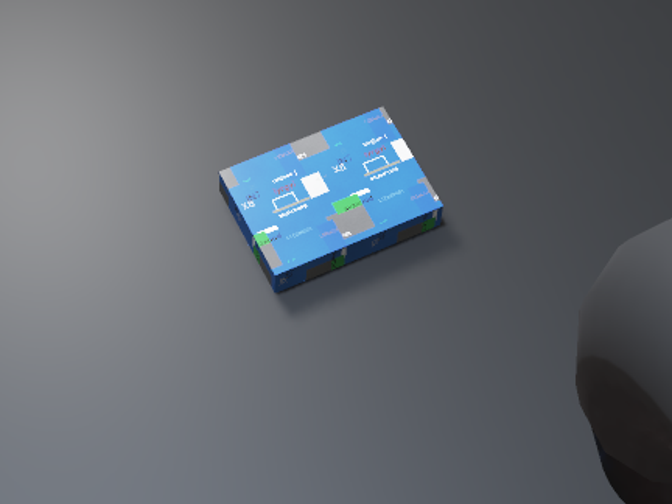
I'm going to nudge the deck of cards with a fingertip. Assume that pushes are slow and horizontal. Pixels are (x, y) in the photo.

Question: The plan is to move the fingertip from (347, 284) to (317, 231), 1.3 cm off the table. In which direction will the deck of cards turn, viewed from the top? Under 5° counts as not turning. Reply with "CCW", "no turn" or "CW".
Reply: CW
